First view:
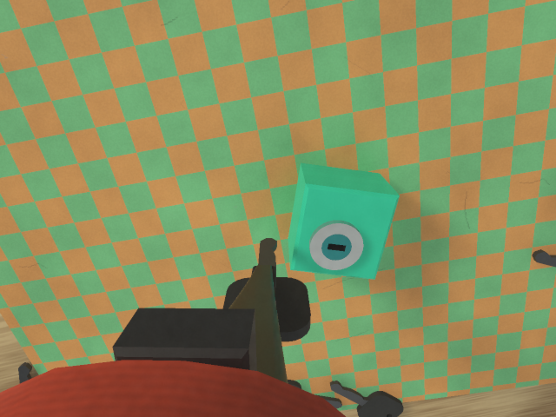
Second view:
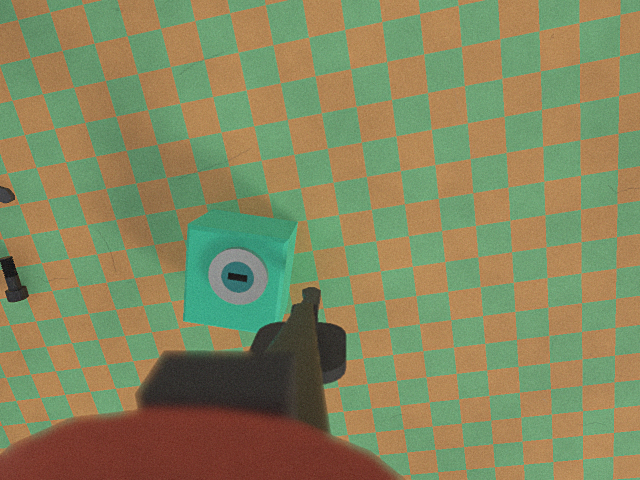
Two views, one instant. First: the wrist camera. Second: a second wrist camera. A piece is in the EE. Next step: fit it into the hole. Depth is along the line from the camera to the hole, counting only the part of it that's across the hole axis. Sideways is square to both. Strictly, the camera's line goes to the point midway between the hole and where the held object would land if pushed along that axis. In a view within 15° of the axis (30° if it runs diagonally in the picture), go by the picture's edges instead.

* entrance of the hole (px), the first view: (336, 247)
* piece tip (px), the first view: (269, 240)
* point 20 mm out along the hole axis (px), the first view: (344, 272)
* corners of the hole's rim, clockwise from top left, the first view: (328, 243), (346, 245), (344, 251), (327, 249)
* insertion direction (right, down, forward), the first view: [-0.01, -0.40, 0.92]
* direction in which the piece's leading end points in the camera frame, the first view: [-0.01, -0.40, 0.92]
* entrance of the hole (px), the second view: (237, 277)
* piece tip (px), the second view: (311, 290)
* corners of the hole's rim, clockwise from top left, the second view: (228, 272), (247, 275), (247, 282), (227, 279)
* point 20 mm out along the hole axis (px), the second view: (222, 297)
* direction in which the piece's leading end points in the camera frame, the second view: [0.06, -0.27, 0.96]
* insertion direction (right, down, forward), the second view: [0.06, -0.27, 0.96]
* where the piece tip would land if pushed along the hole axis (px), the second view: (312, 289)
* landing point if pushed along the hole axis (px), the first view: (269, 239)
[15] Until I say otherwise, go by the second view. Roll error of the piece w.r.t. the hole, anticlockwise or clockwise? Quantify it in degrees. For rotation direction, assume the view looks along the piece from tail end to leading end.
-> 8° anticlockwise
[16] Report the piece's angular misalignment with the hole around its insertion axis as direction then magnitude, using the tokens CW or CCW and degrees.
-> CCW 8
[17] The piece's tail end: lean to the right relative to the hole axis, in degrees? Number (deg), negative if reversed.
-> 0
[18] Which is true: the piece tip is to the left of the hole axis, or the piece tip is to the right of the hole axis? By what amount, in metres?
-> 0.0297 m right
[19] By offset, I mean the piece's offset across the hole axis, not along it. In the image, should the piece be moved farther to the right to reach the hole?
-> No
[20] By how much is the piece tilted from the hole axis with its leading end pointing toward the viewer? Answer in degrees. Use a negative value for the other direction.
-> 0
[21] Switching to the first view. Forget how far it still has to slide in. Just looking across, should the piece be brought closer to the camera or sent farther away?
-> farther away
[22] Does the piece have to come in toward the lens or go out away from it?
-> out
